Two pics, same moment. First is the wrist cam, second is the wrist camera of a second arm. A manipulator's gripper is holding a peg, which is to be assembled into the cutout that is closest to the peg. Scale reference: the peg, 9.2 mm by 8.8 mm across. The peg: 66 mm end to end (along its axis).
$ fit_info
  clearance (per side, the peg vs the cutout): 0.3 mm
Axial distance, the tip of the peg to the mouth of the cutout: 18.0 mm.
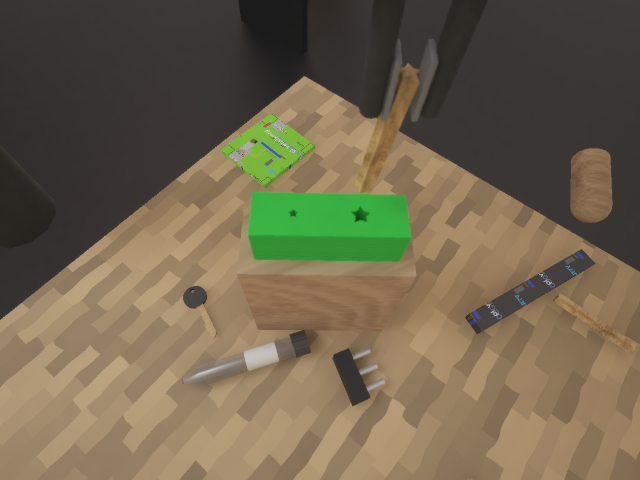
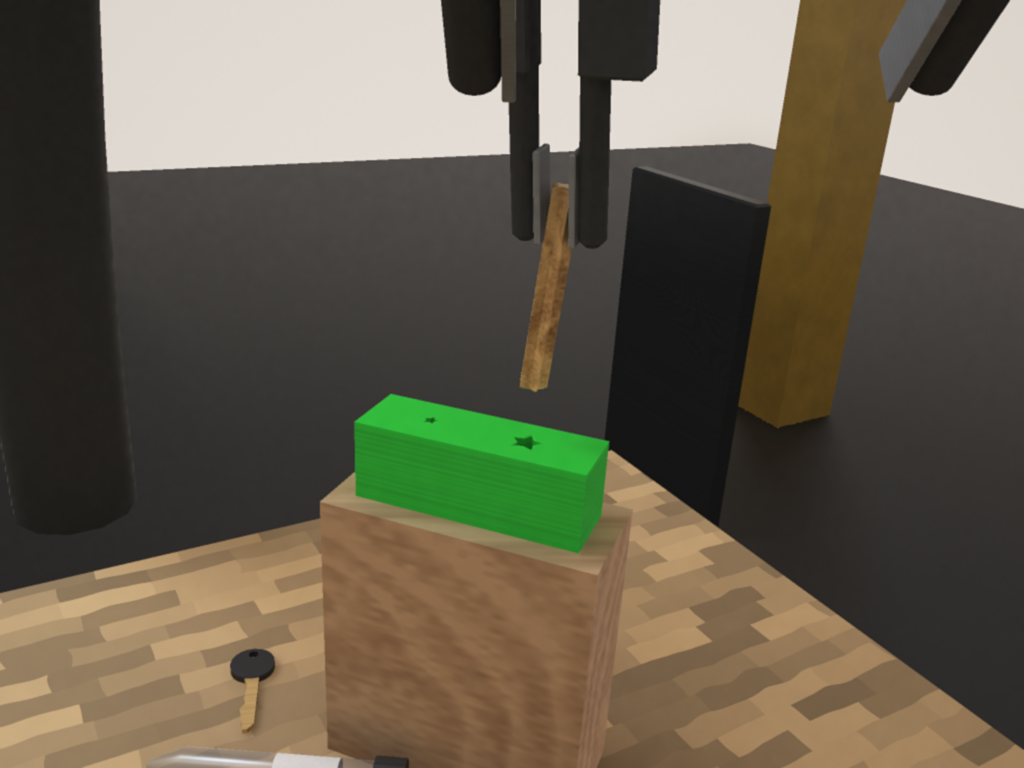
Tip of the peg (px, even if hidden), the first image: (364, 188)
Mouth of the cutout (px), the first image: (361, 214)
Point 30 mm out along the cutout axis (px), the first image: (369, 178)
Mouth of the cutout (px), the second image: (526, 441)
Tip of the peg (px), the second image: (531, 386)
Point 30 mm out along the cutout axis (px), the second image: (532, 355)
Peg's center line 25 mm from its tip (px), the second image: (544, 314)
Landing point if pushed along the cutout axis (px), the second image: (528, 436)
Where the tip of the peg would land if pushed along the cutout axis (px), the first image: (359, 208)
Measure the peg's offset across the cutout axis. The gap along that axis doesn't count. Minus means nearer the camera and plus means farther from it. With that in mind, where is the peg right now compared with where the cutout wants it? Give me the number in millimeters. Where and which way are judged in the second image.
+3.5 mm
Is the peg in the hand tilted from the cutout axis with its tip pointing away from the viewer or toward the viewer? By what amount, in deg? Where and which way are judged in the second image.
2 degrees away
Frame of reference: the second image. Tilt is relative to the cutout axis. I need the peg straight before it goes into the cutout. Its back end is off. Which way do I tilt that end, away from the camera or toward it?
Away from the camera.
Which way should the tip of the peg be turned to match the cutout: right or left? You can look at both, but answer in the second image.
Right
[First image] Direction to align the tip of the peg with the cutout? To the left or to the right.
Right
